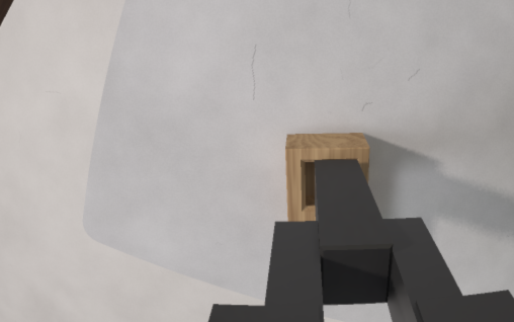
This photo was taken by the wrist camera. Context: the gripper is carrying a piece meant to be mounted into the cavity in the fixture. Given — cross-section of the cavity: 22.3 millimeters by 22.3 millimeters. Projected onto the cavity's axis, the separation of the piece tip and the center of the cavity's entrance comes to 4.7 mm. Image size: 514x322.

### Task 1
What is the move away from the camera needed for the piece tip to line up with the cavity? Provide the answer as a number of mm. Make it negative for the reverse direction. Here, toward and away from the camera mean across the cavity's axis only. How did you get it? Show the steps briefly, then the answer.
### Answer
Tip at (335, 179), cavity at (329, 185)
Gap along the axis ≈ 4.7 mm
Pushed straight in, it lands at (334, 175)
Its miss has a component of 9.0 px closer to the camera
Scale that way ≈ 1.99 px/mm
Offset = 9.0 / 1.99 = 4.5 mm
Answer: 4.5

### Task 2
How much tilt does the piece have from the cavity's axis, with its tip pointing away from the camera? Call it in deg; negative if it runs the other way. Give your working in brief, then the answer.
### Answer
If it were straight, the piece would be seen about 23° from end-on
It's seen about 19° from end-on
Its rear end leans 23 - 19 = 4° closer to the camera, so its tip points farther from the camera
Answer: 4

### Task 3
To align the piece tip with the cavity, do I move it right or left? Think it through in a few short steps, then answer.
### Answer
Tip at (335, 179), cavity at (329, 185)
Gap along the axis ≈ 4.7 mm
Pushed straight in, it lands at (334, 175)
Its miss has a component of 7.0 px right
Scale that way ≈ 2.16 px/mm
Offset = 7.0 / 2.16 = 3.2 mm
Answer: left

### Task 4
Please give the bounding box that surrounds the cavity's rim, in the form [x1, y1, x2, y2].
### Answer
[305, 162, 354, 207]

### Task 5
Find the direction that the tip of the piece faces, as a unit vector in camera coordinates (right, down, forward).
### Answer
[0.02, -0.22, 0.97]

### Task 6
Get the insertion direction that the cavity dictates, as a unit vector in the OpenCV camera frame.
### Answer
[0.01, -0.29, 0.96]

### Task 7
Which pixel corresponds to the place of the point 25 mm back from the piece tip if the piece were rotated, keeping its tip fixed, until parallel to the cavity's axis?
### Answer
(340, 203)
